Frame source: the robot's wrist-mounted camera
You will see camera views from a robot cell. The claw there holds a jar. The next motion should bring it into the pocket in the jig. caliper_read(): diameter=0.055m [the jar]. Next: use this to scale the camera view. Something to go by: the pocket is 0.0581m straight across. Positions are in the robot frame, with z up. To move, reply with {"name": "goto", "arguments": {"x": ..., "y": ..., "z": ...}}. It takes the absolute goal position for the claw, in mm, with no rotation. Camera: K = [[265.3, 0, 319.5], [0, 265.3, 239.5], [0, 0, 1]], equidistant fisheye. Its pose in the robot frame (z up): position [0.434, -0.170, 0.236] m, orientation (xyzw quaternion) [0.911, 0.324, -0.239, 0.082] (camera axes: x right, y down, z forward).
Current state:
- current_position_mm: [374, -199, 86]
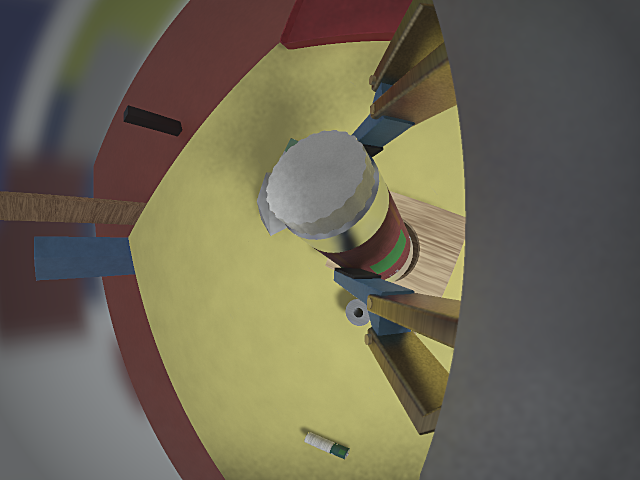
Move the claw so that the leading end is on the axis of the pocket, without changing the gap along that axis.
{"name": "goto", "arguments": {"x": 371, "y": -198, "z": 86}}

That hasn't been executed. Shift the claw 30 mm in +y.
{"name": "goto", "arguments": {"x": 374, "y": -169, "z": 86}}
